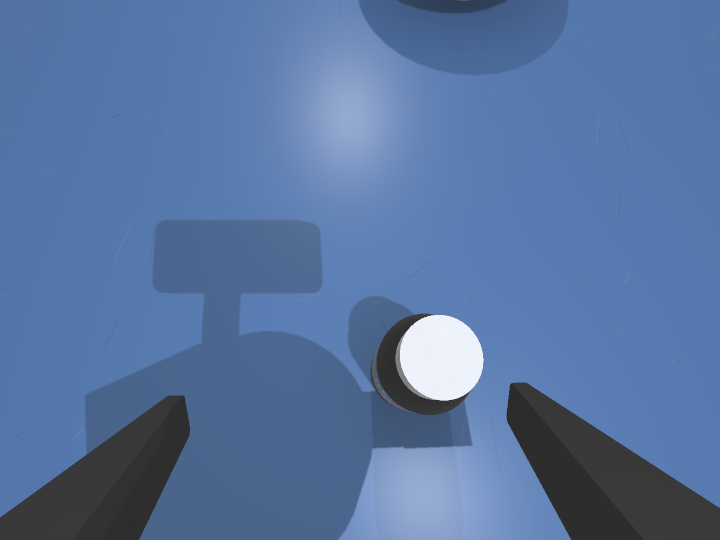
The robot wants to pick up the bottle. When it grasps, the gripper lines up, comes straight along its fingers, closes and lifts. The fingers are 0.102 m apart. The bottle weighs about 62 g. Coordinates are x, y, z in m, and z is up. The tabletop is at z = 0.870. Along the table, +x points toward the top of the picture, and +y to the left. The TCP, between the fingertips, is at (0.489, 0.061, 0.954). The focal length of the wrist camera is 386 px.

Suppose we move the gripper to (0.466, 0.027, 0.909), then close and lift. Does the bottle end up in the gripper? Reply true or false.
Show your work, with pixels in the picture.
Open fingertips: (306, 465) and (550, 455)
Their height above the table: 0.039 m
Way in: clear.
Between the pads: nothing. They close 0.015 m to the side of it.
Answer: false

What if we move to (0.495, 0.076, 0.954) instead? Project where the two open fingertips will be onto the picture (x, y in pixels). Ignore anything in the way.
(142, 391) and (460, 379)

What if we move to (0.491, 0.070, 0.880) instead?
(229, 400) and (432, 392)
